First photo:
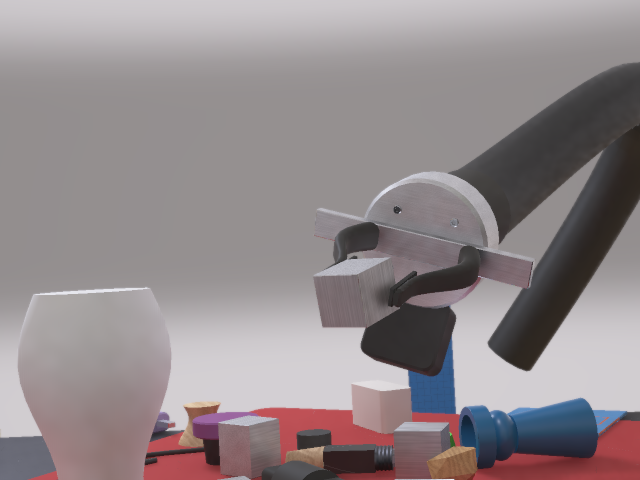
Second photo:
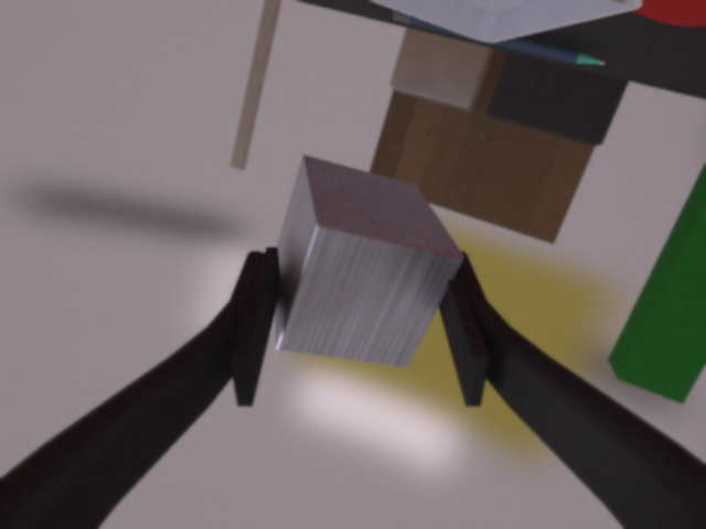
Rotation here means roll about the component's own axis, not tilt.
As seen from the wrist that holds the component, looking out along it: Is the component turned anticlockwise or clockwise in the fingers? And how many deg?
Clockwise, 19°
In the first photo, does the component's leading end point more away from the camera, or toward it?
Toward
